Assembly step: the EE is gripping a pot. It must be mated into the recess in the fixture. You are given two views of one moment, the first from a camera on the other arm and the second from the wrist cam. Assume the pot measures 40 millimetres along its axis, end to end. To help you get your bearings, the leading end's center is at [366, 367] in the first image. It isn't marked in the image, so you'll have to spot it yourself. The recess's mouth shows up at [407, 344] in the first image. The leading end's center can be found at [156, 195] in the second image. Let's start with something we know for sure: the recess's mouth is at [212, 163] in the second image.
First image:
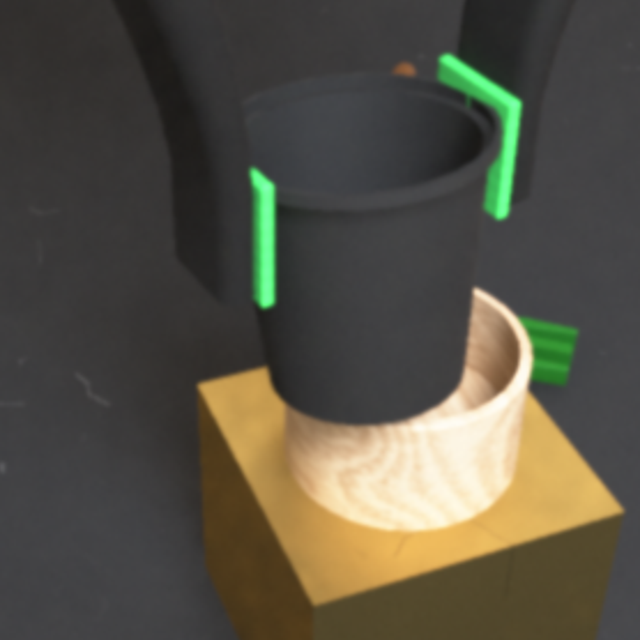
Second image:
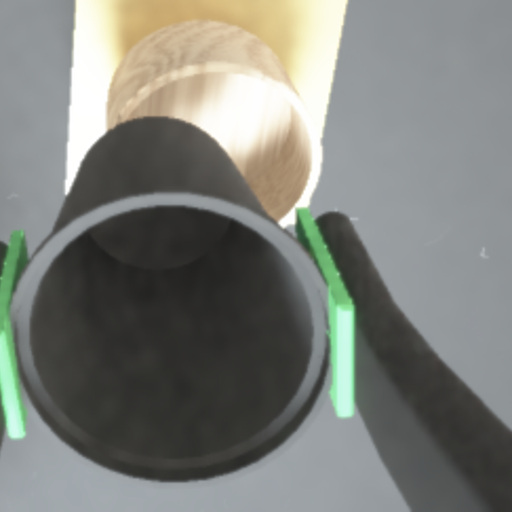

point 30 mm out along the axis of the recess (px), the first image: [419, 186]
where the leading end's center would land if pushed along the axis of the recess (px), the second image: [155, 186]
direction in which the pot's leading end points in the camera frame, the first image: [0.08, 0.85, 0.52]
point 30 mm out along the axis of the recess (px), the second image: [242, 279]
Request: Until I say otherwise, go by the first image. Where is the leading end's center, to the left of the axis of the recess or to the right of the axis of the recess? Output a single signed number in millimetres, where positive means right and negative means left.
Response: -6
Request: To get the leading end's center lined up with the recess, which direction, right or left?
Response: right
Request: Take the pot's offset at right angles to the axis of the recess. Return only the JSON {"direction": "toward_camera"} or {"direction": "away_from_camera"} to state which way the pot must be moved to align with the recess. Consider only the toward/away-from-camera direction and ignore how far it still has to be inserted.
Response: {"direction": "away_from_camera"}
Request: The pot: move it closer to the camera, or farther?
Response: Farther
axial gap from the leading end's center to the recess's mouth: 3 mm
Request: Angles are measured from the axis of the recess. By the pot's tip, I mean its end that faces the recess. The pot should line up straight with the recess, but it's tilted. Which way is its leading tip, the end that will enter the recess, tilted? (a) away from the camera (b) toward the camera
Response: b
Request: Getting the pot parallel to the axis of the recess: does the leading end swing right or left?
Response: left
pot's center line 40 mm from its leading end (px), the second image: [171, 347]
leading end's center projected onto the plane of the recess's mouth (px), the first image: [365, 380]
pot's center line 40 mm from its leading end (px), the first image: [355, 129]
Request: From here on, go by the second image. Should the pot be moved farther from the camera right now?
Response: No
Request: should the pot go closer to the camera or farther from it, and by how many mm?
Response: closer to the camera, 3 mm
